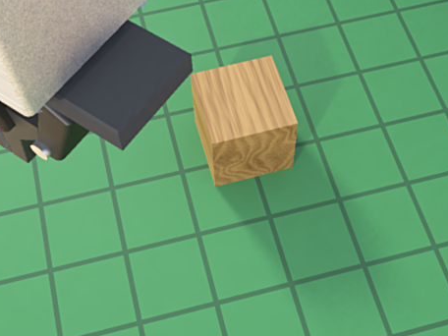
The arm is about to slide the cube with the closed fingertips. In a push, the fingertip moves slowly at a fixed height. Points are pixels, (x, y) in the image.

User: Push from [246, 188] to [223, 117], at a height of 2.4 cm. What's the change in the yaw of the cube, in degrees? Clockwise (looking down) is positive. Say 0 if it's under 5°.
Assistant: 50
